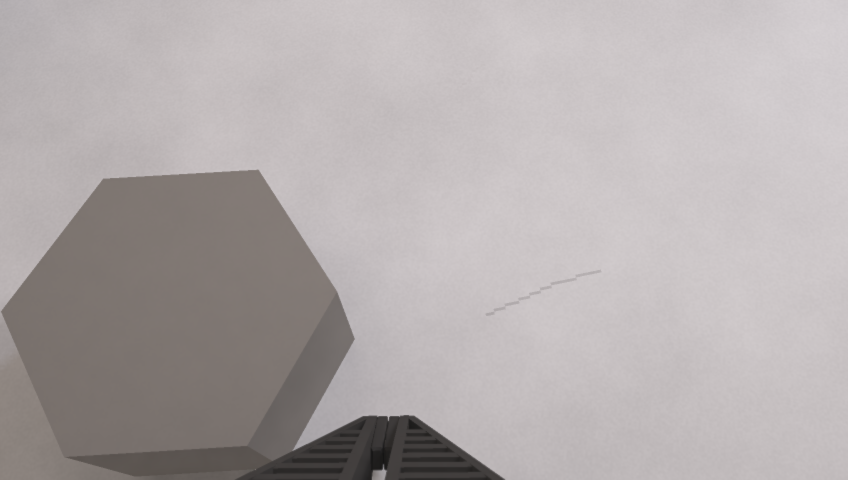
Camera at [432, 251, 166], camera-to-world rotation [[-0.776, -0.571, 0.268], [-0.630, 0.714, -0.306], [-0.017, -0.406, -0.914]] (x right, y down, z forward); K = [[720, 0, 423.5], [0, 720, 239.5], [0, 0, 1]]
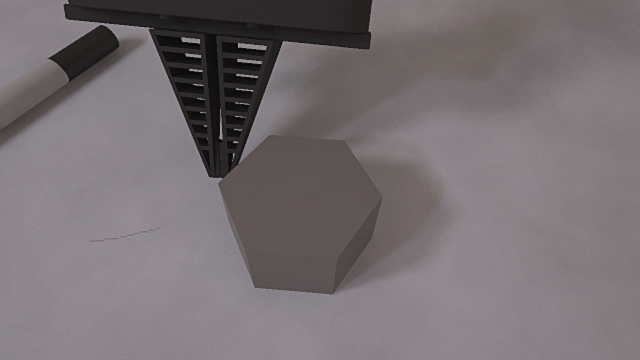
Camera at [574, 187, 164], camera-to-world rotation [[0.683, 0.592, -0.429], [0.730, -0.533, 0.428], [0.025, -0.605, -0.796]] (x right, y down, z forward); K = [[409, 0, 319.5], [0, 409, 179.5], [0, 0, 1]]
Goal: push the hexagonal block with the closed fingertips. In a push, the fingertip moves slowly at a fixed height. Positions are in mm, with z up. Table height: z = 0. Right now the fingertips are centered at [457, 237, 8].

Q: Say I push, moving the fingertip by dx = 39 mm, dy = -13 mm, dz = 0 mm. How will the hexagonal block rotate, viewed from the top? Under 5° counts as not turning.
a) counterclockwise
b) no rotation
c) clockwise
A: a
